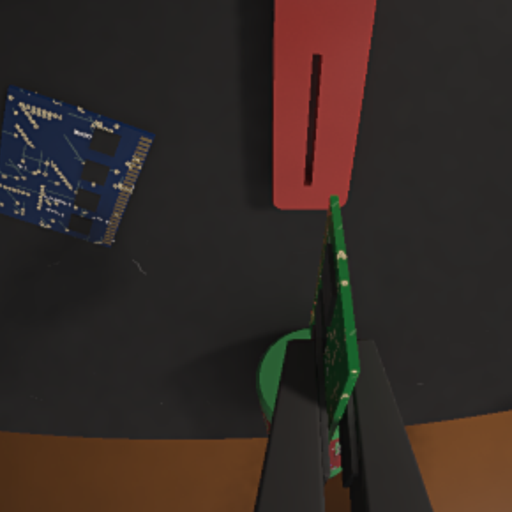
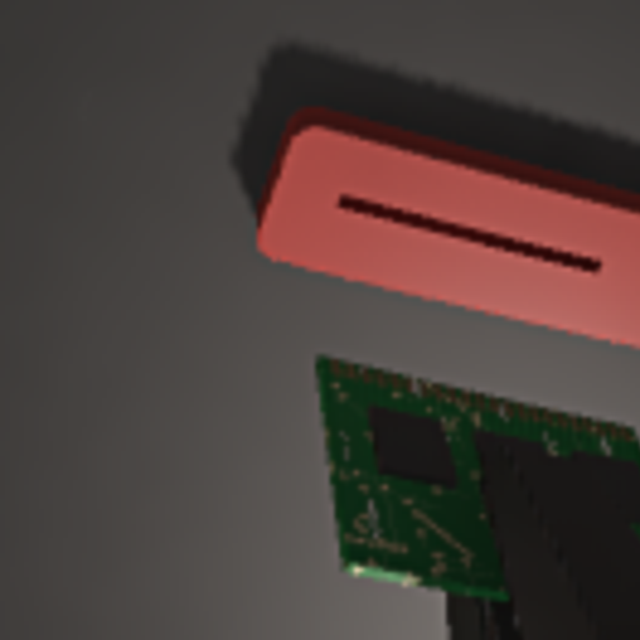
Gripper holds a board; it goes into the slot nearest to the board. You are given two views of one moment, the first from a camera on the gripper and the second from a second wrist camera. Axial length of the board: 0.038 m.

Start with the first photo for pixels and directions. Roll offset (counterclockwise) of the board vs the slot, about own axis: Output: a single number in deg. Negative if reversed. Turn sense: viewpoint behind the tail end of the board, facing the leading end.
-2

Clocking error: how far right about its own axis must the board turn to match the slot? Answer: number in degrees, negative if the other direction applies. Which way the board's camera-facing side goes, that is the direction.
-2

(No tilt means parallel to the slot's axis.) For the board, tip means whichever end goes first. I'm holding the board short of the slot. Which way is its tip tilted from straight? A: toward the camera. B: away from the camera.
B

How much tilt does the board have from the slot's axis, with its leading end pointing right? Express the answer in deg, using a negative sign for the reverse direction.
1

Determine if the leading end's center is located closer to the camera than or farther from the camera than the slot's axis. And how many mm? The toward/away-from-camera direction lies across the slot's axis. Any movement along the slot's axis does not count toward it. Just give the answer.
7.1 mm farther

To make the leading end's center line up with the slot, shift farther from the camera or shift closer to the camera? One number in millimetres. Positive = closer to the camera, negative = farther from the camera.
7.1
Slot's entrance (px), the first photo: (312, 126)
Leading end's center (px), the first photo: (321, 269)
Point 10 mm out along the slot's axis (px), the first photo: (314, 147)
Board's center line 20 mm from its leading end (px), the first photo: (327, 344)
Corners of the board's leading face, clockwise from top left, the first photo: (329, 195), (337, 196), (315, 322), (309, 322)
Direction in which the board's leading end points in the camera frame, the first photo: [-0.03, -0.77, 0.64]
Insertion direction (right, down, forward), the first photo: [-0.06, -0.78, 0.62]
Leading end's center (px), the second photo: (481, 397)
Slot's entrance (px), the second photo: (474, 235)
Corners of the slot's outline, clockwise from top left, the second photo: (341, 193), (603, 261), (597, 274), (336, 207)
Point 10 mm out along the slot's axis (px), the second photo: (484, 268)
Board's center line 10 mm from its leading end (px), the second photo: (496, 445)
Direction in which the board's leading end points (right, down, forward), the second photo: [0.00, -0.35, 0.94]
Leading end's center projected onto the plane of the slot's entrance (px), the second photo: (434, 220)
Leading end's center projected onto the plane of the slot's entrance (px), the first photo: (307, 146)

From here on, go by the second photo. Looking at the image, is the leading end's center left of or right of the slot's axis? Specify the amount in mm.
5.4 mm left

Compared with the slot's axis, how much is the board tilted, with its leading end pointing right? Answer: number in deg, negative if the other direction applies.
-2

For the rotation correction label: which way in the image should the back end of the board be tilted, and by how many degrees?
Left, 2°
